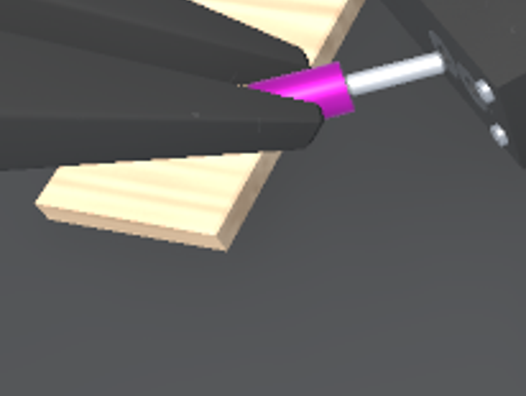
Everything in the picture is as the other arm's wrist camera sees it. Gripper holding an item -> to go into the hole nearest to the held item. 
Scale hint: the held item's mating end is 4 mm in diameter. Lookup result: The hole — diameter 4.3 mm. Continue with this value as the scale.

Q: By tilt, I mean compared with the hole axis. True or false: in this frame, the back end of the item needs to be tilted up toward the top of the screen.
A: False
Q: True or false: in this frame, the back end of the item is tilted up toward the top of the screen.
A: True
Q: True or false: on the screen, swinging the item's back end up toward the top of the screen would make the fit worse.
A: True
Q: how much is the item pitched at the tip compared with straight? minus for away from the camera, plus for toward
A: +9°
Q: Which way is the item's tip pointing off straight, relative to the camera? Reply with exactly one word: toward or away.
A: toward
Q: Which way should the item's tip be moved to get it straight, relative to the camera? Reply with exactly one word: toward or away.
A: away
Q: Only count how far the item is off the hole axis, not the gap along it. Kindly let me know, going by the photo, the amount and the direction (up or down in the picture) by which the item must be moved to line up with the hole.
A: Up, 1.1 mm
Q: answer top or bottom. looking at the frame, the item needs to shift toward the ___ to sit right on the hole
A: top
